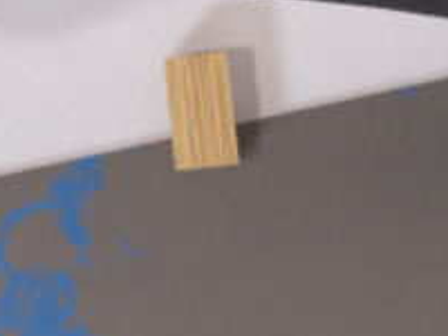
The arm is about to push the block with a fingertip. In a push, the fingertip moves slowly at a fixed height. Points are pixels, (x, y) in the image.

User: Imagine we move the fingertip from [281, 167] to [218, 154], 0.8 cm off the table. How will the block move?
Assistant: It slides, and turns clockwise by about 25° (seen from above).
